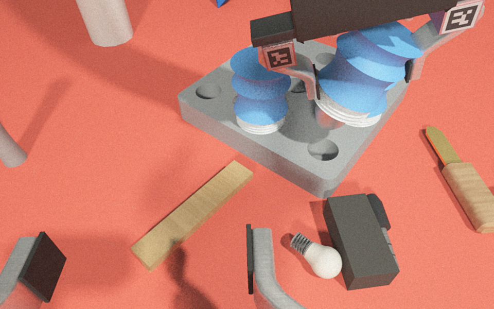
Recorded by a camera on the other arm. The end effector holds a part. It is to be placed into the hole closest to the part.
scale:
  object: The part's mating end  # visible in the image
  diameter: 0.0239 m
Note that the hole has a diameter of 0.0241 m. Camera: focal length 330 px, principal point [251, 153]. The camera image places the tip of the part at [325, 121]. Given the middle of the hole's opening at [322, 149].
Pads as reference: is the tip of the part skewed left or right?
Left
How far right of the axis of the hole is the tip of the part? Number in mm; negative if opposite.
-2
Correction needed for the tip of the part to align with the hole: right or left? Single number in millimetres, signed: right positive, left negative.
2
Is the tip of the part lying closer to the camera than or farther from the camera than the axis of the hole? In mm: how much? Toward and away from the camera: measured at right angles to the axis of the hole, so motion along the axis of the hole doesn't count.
Farther, 4 mm
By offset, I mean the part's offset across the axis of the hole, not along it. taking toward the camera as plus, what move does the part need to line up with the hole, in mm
+4 mm
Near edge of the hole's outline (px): [320, 160]
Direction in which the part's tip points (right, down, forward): [-0.30, 0.61, 0.73]
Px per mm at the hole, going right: 1.3
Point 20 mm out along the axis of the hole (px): [327, 130]
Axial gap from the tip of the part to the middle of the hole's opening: 25 mm
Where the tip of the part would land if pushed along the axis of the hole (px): [320, 145]
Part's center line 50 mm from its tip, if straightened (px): [338, 61]
